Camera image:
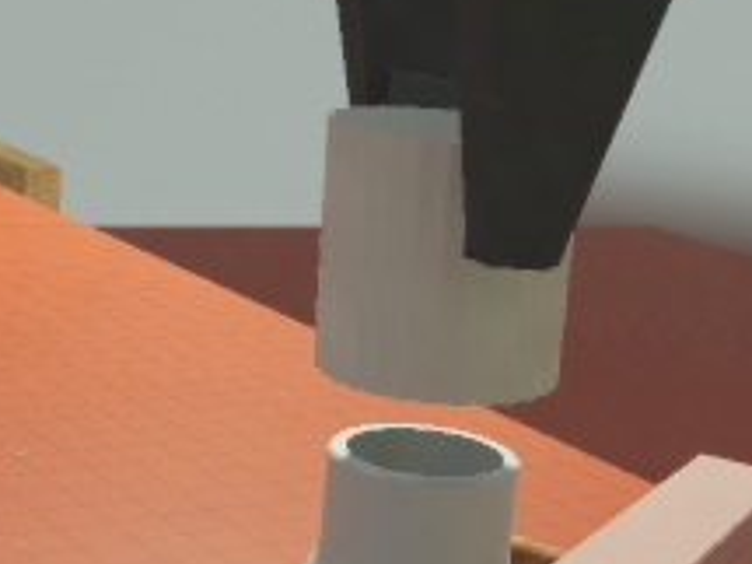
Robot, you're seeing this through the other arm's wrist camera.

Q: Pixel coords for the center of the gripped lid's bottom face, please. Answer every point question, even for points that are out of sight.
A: (436, 370)

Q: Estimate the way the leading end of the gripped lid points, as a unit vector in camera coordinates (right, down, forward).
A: [-0.11, 0.94, 0.33]

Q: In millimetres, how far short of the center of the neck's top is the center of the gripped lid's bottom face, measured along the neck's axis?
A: 11.0 mm

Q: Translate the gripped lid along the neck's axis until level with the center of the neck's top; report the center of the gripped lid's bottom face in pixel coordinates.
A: (427, 454)

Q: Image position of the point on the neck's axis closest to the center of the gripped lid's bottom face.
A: (434, 367)
